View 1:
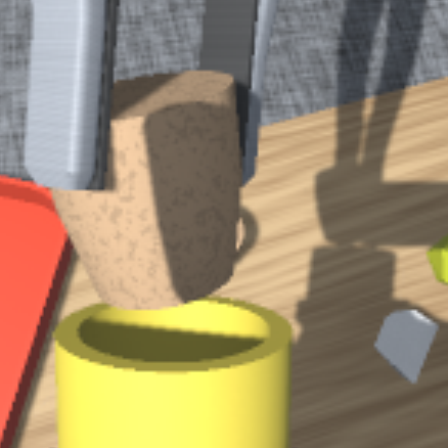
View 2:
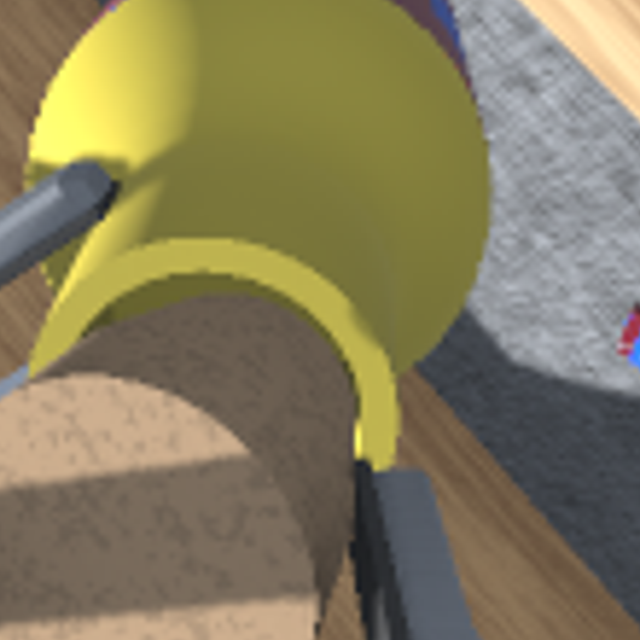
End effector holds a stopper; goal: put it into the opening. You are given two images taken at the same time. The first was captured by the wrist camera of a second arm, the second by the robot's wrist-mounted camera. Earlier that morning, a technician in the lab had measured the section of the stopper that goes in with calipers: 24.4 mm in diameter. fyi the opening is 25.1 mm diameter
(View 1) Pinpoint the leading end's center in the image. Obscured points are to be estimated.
(166, 277)

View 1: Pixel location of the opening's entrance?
(174, 327)

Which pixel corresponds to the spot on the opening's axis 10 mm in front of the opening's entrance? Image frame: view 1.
(173, 253)

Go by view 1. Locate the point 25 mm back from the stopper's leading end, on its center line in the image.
(131, 96)

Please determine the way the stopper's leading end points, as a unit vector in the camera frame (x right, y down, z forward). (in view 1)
[0.16, 0.93, 0.34]

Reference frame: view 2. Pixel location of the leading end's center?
(239, 406)

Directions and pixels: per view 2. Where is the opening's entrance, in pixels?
(208, 414)

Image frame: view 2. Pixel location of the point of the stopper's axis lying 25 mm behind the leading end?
(118, 569)

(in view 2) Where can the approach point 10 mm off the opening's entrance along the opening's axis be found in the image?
(195, 476)

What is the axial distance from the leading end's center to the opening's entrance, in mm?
5.5 mm

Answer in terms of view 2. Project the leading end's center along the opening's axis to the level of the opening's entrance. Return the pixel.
(245, 375)

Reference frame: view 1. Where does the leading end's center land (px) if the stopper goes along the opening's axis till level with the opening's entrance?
(166, 316)

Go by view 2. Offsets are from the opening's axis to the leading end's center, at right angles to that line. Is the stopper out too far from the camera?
No

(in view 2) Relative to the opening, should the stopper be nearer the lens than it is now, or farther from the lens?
Farther

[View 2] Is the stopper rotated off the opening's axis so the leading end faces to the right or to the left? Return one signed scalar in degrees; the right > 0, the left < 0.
13

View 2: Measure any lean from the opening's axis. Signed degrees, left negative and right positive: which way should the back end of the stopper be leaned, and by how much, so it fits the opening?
+13°
